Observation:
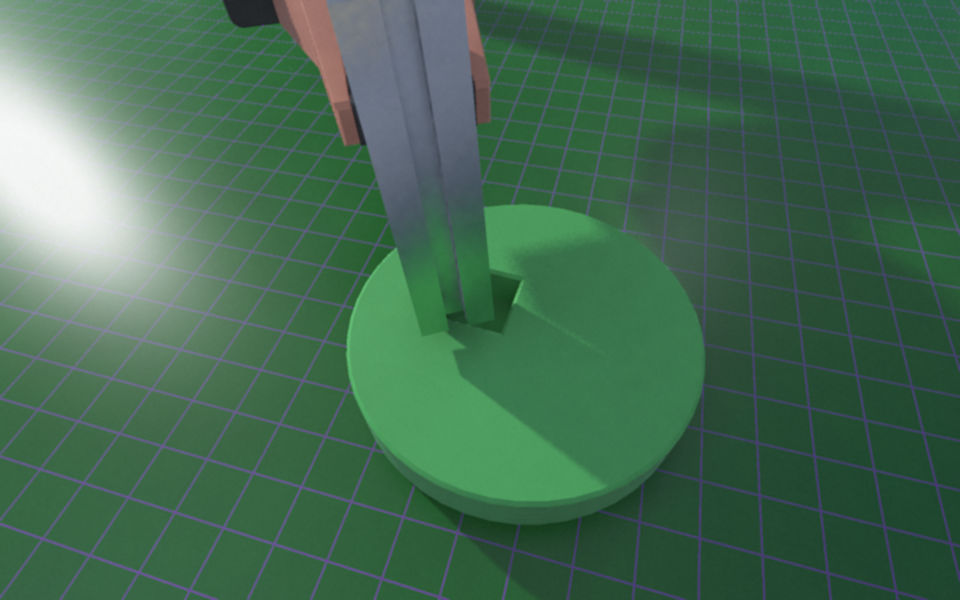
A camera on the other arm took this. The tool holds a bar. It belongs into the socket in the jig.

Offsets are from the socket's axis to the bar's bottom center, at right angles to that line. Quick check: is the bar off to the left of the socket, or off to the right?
It's off to the left.
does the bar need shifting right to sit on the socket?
yes
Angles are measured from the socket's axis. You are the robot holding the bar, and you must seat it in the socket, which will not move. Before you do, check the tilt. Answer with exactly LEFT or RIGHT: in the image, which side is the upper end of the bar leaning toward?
LEFT
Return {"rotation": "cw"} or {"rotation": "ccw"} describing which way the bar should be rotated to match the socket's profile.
{"rotation": "cw"}
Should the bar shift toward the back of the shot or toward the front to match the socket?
Toward the back
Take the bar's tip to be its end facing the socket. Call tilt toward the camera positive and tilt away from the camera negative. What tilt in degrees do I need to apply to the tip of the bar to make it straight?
-2.8°
